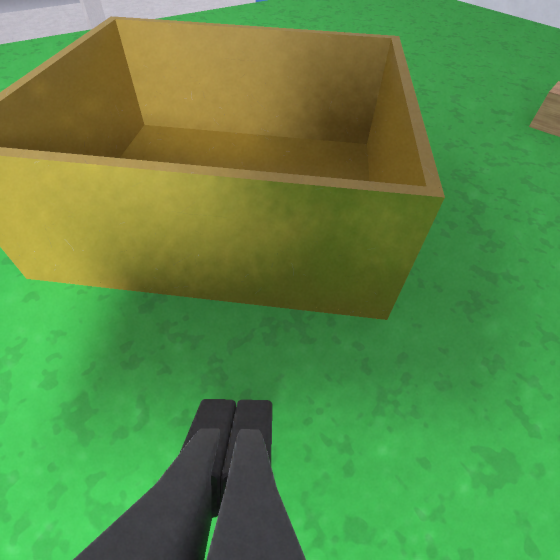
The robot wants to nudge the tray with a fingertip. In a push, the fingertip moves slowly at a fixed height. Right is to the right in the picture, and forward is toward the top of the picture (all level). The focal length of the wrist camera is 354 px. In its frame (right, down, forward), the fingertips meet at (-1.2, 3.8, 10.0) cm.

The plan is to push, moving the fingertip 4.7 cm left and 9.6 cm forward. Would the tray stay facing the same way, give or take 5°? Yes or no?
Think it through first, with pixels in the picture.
The push goes from (236, 415) to (149, 200).
In the picture, it goes mostly up.
The center of mass is at (230, 162). Projected to the push's height, it's at (232, 182).
The push's line passes left of the center of mass.
Pushing up, left of the center of mass, turns it clockwise.
Answer: No
